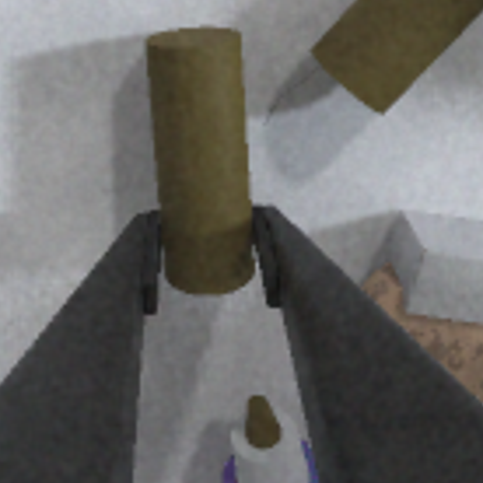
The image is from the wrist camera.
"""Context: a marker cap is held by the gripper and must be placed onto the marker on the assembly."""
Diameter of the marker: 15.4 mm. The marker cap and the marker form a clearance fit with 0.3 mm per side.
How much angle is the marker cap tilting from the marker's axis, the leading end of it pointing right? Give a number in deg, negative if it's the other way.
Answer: -8
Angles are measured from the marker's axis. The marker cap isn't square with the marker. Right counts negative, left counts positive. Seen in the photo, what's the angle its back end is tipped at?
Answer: -8°
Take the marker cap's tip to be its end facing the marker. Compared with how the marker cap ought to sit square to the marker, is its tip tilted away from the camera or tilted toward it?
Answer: Toward it
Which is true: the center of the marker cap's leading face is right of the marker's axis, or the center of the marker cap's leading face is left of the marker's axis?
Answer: left
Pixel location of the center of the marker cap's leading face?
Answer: x=209, y=271
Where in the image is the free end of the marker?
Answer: x=257, y=403
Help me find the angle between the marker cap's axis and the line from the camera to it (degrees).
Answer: 60
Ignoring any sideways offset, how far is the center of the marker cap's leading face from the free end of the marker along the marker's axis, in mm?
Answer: 33 mm
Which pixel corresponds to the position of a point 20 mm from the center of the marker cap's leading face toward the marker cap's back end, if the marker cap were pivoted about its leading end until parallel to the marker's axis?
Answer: x=188, y=181
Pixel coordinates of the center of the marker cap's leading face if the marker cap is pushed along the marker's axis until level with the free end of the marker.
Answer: x=240, y=407
